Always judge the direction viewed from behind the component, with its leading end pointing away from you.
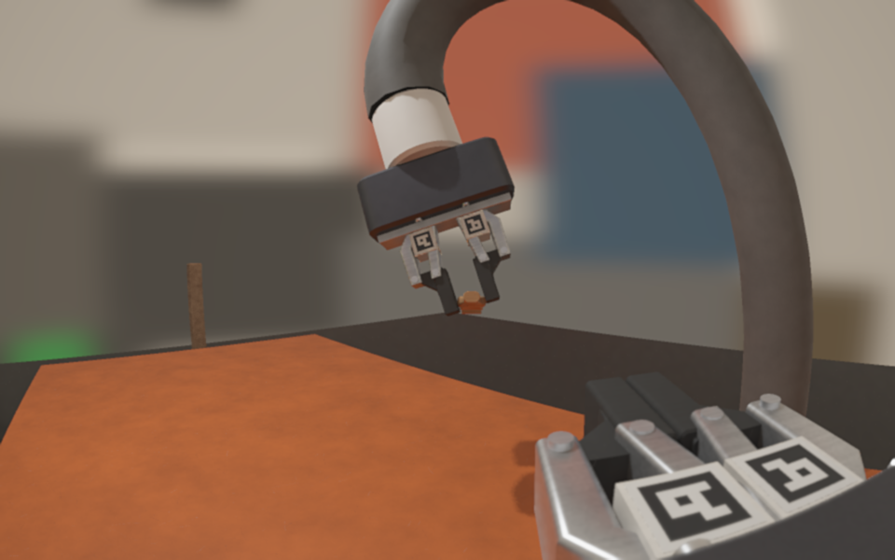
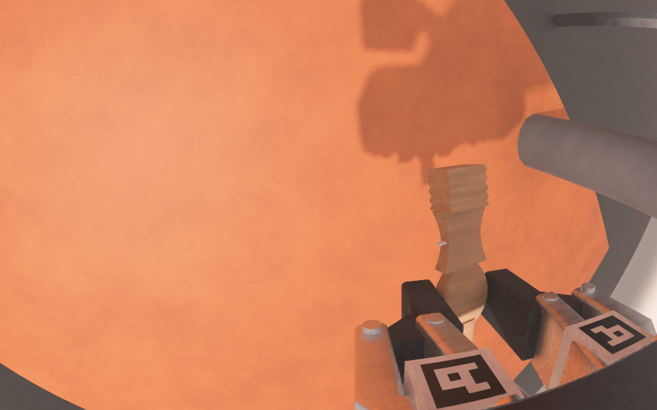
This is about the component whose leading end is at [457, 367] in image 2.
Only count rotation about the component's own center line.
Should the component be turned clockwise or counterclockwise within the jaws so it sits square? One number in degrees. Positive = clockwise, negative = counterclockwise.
+18
